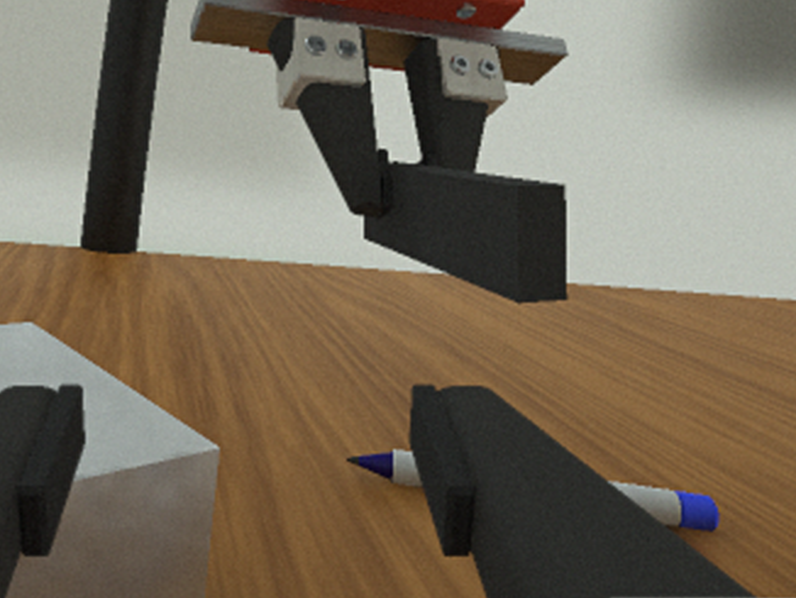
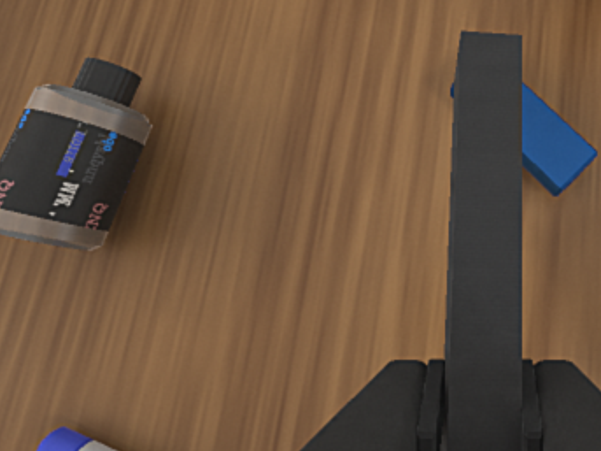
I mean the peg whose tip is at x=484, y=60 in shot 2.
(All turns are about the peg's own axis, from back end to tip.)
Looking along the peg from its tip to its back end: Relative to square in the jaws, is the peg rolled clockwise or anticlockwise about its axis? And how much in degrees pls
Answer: Anticlockwise, 6.1°
